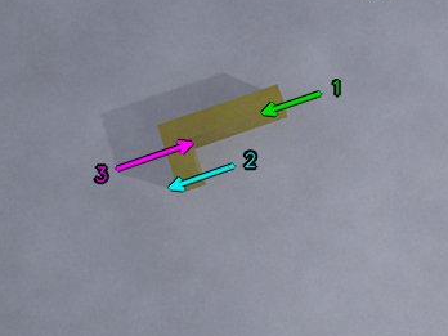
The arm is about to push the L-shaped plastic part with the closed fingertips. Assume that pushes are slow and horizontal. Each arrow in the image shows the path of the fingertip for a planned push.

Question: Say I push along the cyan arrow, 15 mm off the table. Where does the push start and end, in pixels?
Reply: From [232, 166] to [171, 187]

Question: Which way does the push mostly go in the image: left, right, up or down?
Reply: left

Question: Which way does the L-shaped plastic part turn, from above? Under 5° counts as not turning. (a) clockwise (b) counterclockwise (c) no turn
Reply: a
